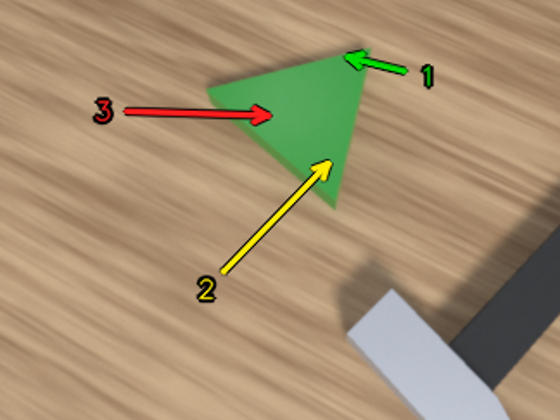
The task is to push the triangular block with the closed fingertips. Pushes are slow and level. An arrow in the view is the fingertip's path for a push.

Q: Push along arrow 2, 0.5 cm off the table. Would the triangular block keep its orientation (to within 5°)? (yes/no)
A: no
